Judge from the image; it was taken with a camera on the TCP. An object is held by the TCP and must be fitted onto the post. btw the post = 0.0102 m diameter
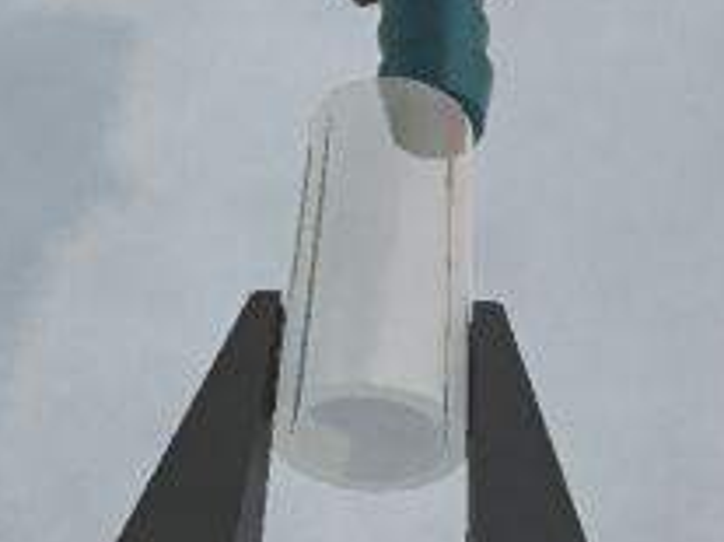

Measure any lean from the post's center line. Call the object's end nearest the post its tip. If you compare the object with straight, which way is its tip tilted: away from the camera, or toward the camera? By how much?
Toward the camera, 2 degrees
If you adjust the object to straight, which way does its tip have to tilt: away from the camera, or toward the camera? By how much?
Away from the camera, 2 degrees
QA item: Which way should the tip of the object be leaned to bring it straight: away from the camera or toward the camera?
The tip should be leaned 2° away from the camera.
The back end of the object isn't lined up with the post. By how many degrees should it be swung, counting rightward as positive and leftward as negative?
+3°
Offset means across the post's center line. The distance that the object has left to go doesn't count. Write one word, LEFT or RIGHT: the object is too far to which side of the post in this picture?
LEFT
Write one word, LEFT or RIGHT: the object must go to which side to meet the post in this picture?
RIGHT
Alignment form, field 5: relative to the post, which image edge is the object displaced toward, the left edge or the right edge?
Left edge
